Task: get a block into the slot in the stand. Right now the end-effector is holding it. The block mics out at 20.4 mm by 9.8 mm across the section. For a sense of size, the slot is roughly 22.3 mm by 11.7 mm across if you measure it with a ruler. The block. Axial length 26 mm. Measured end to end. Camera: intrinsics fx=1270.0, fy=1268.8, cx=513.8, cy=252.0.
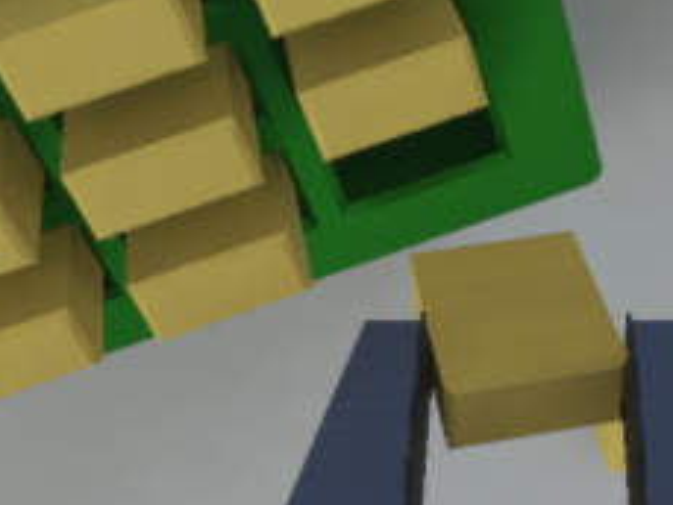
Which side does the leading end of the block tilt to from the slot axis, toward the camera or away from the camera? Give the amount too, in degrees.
Away, 2.1°
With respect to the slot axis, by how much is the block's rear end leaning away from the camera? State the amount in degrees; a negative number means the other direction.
-2.1
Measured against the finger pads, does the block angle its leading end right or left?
Left
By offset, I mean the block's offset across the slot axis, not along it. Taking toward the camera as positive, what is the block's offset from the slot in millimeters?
-8 mm
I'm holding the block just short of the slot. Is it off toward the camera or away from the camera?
It's off away from the camera.
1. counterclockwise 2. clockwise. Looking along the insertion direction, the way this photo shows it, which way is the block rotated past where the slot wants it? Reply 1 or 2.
2
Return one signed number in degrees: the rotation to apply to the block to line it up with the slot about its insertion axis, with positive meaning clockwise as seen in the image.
-13.1
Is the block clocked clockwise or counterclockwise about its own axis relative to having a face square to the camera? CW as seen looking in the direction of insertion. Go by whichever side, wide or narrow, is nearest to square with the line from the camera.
Clockwise
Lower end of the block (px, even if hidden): (491, 269)
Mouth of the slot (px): (414, 149)
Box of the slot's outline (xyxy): [320, 86, 503, 209]
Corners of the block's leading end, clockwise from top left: (415, 254), (563, 233), (563, 284), (419, 305)
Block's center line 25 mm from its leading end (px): (536, 401)
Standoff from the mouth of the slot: 20 mm
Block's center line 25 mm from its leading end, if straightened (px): (542, 406)
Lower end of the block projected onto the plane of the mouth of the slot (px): (458, 182)
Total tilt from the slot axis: 2.4°
